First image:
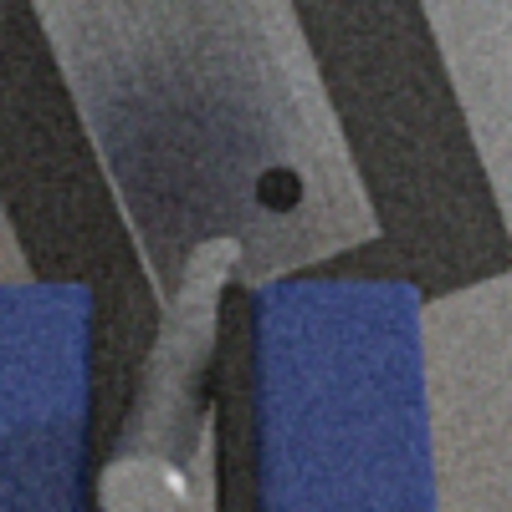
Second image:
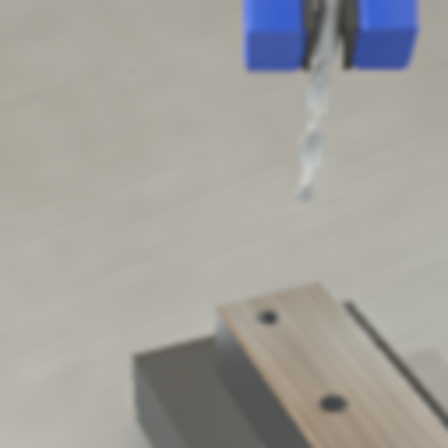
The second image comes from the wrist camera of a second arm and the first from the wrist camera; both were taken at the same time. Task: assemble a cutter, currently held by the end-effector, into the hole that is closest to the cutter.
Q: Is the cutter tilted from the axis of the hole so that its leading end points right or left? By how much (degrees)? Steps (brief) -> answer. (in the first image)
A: Leading end at [217, 253]
50 mm back along its center line: [150, 472]
If it were straight, that would be at [244, 467]
The difference has a component of 94.7 px left
At about 18.08 px/mm, that's 94.7 / 18.08 = 5.2 mm
Its back end leans asin(5.2 / 50) = 6° that way, so its leading end points right
Answer: Right, 6°
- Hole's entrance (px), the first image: [279, 189]
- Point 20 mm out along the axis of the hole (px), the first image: [294, 232]
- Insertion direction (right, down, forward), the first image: [0.00, -0.17, 0.98]
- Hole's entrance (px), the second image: [267, 317]
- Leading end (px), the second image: [304, 199]
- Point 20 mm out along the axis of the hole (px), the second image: [267, 234]
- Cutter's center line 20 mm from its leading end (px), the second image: [317, 106]
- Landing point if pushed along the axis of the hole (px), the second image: [303, 317]
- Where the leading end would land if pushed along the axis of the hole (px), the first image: [209, 189]

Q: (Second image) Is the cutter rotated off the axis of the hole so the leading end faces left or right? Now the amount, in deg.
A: Left, 6°
